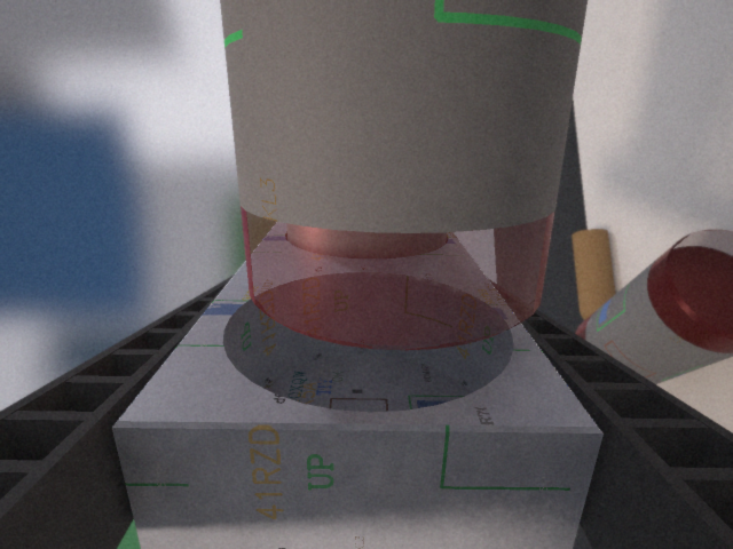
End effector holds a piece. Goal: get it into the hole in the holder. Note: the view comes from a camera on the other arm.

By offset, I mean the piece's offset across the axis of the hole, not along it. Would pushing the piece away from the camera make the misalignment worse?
Yes
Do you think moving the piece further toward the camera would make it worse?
No
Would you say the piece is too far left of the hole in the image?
No
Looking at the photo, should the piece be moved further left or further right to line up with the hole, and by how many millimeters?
Further left, 5 mm
